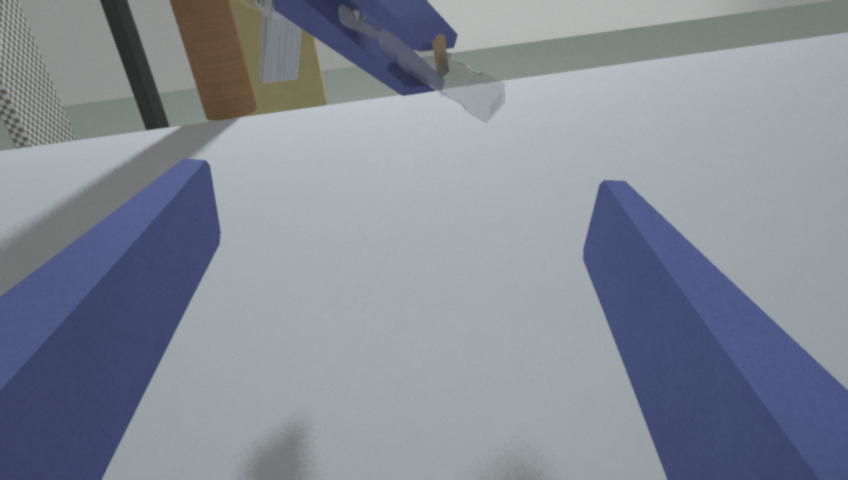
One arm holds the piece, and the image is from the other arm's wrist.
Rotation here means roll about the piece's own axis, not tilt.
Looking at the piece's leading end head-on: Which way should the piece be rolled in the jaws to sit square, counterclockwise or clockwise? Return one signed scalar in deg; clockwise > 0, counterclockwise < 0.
31
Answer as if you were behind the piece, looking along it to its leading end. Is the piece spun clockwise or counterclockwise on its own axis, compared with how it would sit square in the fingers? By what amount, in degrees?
Clockwise, 31°
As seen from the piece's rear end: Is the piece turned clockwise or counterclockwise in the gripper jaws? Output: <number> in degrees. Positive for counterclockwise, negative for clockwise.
-31
